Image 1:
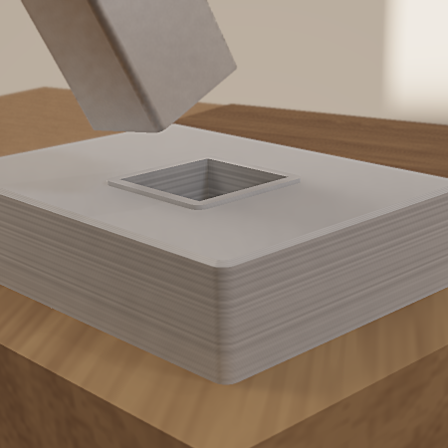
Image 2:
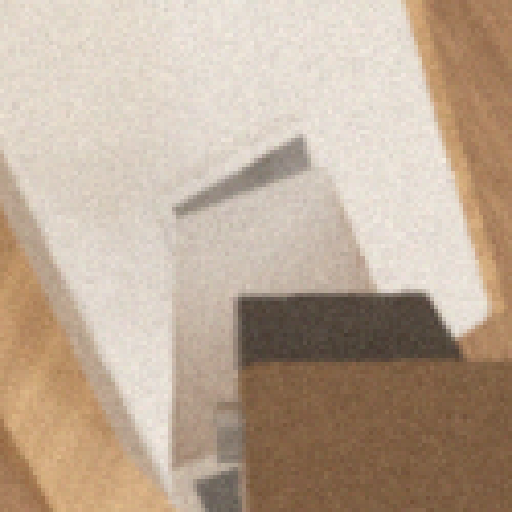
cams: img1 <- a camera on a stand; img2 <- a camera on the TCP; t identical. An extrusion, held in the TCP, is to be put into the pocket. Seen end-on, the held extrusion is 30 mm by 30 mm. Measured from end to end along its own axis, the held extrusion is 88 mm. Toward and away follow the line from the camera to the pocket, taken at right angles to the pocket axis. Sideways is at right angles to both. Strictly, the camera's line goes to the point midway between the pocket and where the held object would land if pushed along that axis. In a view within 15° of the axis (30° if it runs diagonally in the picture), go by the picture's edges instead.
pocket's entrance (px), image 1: (203, 178)
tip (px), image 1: (164, 98)
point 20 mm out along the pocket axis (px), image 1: (201, 102)
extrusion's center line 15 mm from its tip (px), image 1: (137, 45)
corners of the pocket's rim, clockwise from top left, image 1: (119, 179), (207, 158), (288, 177), (199, 201)
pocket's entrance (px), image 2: (263, 235)
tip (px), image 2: (275, 264)
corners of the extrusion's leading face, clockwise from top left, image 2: (170, 221), (326, 162), (379, 305), (228, 358)
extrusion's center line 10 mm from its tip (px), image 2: (280, 284)
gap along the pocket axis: 21.4 mm
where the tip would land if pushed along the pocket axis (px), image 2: (222, 234)
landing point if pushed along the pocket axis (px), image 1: (167, 180)

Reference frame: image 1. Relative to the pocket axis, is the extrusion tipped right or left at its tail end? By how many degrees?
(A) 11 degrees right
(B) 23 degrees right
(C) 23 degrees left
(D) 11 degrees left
C

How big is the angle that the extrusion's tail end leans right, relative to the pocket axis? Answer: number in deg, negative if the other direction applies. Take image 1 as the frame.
-23

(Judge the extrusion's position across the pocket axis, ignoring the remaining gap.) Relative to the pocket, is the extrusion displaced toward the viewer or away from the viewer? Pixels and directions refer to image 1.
Toward the viewer

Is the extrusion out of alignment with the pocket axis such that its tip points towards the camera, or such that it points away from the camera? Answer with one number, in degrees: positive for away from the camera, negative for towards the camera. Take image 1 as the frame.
+12

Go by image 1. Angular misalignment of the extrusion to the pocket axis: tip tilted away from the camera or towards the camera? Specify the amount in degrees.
12 degrees away
